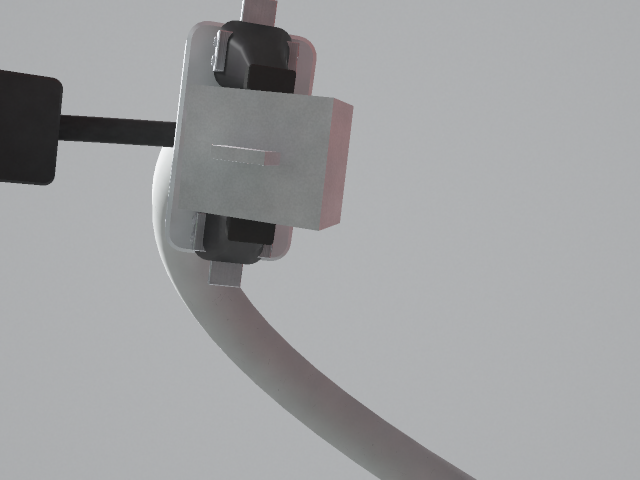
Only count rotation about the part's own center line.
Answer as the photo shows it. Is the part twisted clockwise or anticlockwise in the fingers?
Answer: anticlockwise
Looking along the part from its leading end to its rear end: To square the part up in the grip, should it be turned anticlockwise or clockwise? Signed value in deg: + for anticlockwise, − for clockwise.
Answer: -2
